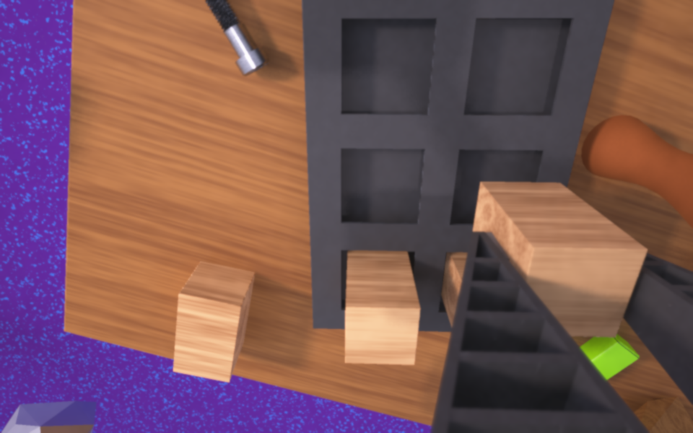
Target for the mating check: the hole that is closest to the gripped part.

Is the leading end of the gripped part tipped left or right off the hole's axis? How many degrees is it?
0°
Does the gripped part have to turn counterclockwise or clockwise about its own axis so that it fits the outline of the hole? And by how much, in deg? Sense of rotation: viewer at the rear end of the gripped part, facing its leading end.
0°
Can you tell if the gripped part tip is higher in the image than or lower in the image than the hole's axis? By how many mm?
2.6 mm lower
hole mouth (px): (495, 189)
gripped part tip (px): (512, 217)
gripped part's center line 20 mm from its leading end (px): (533, 242)
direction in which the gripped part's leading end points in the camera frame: [0.04, -0.42, 0.91]
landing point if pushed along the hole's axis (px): (494, 194)
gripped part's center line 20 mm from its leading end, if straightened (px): (533, 242)
